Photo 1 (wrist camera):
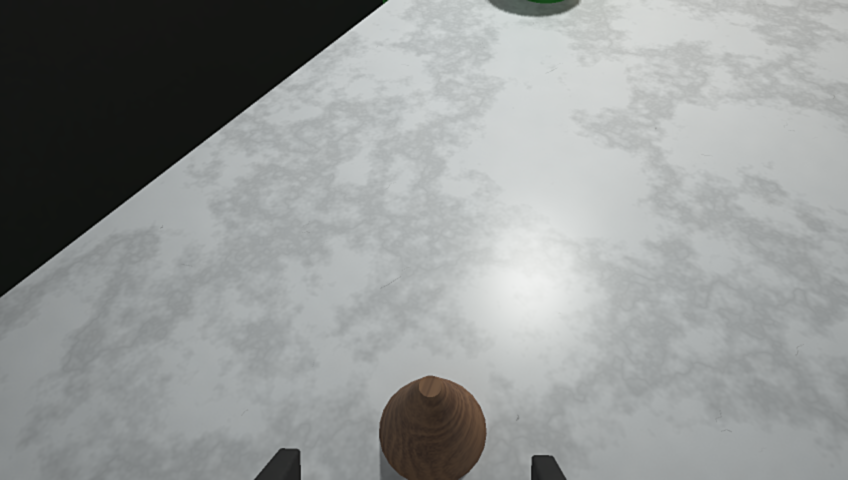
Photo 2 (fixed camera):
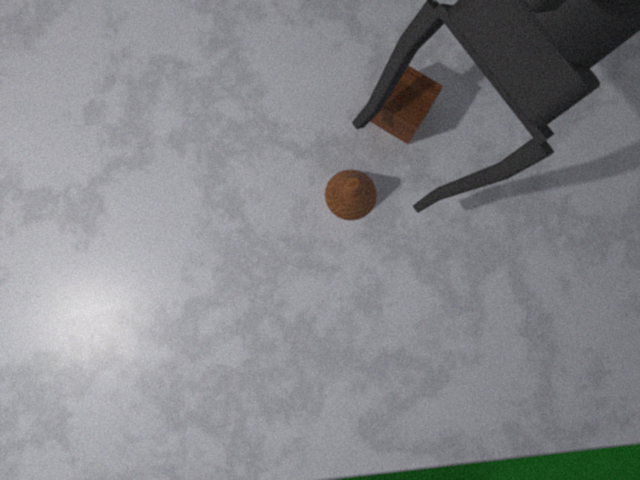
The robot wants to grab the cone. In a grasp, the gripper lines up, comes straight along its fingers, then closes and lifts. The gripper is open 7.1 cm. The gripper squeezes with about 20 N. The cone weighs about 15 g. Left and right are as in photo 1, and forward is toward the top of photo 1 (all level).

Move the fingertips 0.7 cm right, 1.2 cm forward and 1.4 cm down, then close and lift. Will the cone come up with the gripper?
No.
